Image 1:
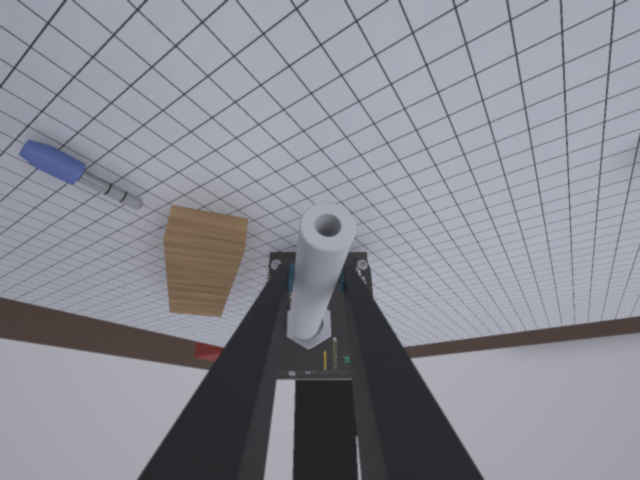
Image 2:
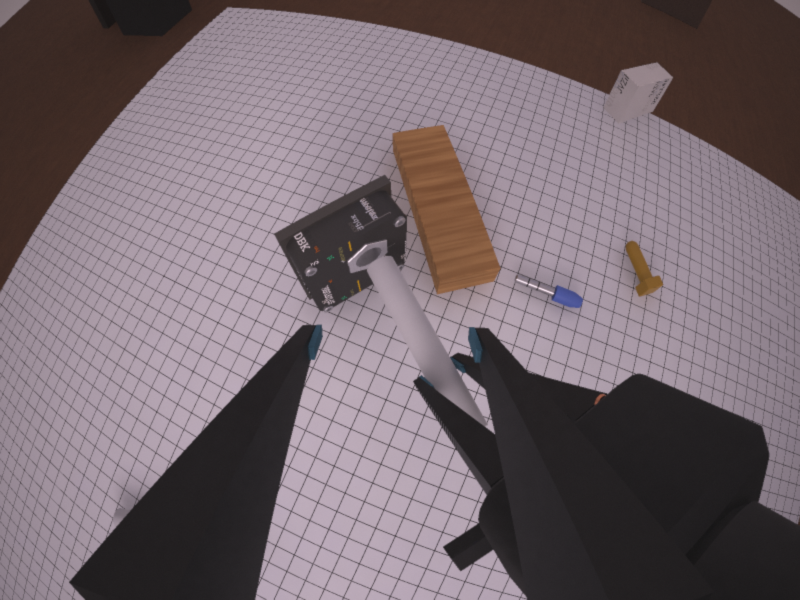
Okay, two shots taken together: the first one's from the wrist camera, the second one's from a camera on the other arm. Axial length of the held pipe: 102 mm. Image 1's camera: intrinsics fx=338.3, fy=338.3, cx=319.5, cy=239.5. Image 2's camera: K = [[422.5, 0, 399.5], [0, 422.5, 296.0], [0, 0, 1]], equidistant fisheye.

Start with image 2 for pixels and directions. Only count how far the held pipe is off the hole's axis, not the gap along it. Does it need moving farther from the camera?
Yes.
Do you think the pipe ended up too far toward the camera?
Yes
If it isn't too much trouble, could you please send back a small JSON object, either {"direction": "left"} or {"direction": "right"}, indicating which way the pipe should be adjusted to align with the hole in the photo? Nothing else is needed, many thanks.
{"direction": "left"}
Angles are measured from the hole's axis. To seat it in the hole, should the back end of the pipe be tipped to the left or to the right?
right
